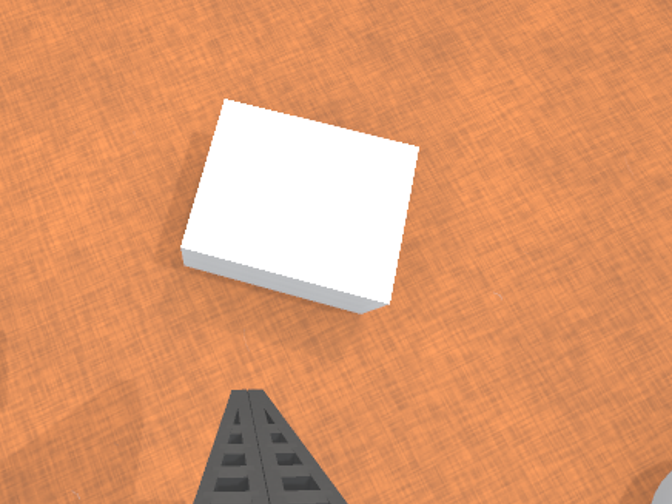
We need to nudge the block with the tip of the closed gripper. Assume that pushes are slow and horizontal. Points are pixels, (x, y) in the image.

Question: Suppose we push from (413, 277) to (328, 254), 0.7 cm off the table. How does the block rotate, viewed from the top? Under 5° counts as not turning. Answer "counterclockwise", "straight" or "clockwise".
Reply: clockwise
